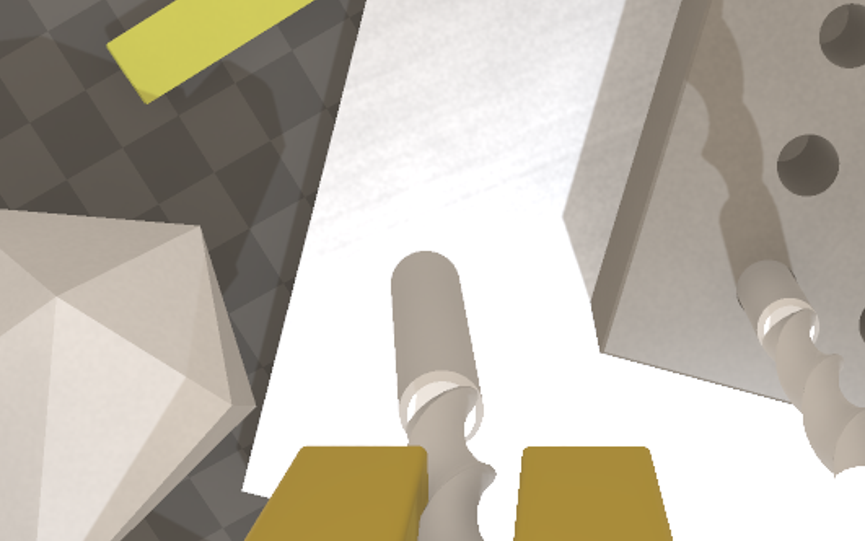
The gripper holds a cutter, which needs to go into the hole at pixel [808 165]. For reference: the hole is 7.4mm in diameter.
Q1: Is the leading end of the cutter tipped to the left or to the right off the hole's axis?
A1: Left
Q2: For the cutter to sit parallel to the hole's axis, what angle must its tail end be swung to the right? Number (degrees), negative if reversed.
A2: -4
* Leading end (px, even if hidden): (425, 282)
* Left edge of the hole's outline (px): (777, 165)
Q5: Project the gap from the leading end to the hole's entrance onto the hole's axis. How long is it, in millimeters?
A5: Hard to tell from nearly end-on: probably 12 to 35 mm. A look from the side would help.
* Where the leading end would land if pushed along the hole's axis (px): (434, 214)
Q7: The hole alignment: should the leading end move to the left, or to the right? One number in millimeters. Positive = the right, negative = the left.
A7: +44.1
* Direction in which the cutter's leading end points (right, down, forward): [-0.11, -0.33, 0.94]
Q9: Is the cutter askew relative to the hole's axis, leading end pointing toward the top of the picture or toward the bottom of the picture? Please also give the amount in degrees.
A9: Up, 1°
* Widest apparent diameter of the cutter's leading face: 55 px
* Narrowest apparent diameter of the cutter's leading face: 53 px
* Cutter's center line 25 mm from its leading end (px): (434, 357)
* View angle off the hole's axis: 14°
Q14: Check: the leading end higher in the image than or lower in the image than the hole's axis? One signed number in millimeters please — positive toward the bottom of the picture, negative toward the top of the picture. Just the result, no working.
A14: +5.4
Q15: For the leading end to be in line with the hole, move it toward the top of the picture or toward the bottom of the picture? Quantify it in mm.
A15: Up, 5.4 mm
